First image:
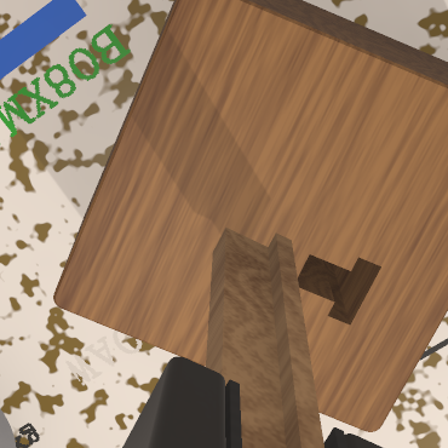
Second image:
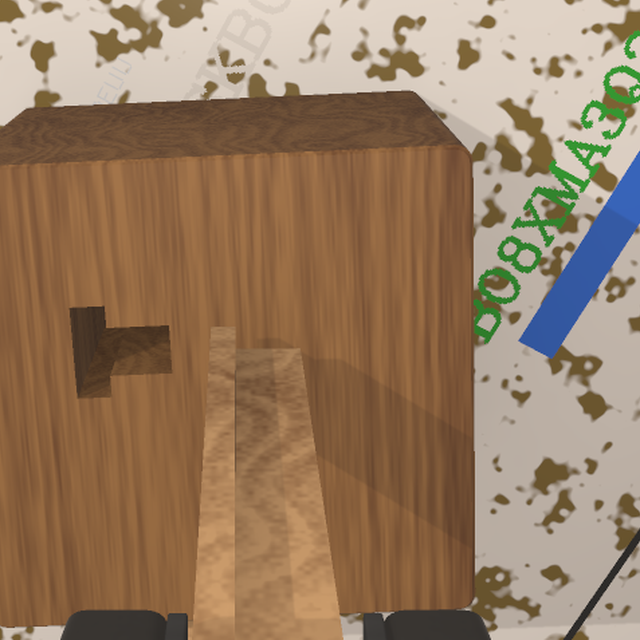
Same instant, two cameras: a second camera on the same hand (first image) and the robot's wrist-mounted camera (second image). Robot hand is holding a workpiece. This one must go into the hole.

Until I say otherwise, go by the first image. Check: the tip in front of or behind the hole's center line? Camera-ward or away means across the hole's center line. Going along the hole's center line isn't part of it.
in front

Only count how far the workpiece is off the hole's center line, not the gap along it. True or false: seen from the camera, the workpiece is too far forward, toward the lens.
True

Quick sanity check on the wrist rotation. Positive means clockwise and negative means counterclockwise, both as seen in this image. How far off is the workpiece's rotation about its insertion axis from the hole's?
3°

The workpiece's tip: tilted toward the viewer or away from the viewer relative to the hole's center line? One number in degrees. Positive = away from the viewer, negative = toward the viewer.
1

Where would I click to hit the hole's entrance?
[333, 283]

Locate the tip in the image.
[248, 253]

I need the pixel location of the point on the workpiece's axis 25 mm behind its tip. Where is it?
[250, 311]

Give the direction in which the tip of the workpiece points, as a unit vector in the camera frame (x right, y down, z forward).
[0.09, -0.27, 0.96]

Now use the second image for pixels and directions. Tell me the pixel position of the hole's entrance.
[121, 351]

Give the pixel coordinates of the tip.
[255, 367]

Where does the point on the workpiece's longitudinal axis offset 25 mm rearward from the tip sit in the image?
[260, 465]

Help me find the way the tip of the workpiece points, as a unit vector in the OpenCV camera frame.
[-0.02, -0.20, 0.98]

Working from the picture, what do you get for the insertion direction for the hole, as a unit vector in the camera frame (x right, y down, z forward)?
[0.00, -0.20, 0.98]

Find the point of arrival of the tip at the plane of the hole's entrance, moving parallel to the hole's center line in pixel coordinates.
[256, 351]

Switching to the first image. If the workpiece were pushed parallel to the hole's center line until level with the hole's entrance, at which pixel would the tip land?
[247, 242]

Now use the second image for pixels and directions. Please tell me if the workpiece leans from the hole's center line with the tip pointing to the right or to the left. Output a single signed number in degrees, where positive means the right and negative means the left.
-1

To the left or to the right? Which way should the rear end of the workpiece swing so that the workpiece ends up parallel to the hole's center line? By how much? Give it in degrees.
1° left
